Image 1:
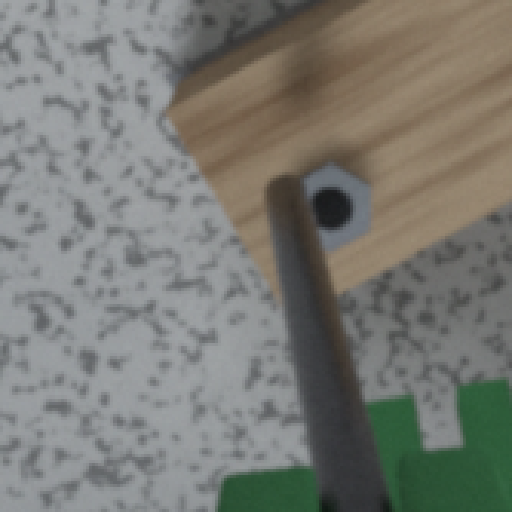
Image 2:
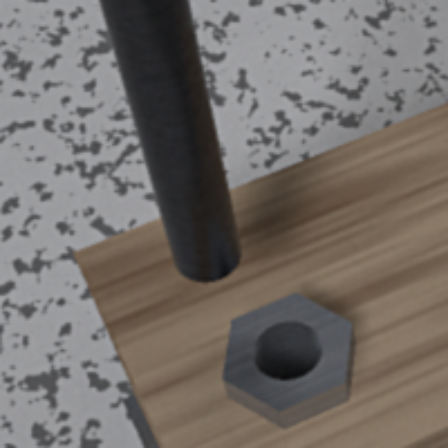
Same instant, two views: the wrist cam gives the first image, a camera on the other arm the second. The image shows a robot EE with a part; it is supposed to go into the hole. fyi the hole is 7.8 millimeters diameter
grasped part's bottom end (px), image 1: (286, 195)
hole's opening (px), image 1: (330, 208)
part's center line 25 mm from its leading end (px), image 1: (296, 241)
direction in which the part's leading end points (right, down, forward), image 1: [-0.19, -0.33, 0.92]
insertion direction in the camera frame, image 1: [-0.14, -0.27, 0.95]
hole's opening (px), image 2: (287, 350)
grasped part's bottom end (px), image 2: (207, 253)
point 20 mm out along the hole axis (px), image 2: (260, 245)
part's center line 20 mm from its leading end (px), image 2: (179, 142)
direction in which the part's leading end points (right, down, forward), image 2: [-0.08, 0.46, 0.89]
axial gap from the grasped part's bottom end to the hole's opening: 11.6 mm
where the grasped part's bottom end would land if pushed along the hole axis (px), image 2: (226, 313)
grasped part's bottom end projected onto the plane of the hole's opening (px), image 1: (286, 180)

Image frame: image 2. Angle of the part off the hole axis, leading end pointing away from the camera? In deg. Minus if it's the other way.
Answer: 4.5

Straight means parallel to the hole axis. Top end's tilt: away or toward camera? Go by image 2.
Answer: toward

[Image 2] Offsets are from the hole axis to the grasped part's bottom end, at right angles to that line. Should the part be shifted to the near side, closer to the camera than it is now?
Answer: Yes

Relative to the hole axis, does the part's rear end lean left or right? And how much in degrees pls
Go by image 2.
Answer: 2.0 degrees right

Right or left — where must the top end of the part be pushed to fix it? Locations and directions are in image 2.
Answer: It must be pushed to the left.
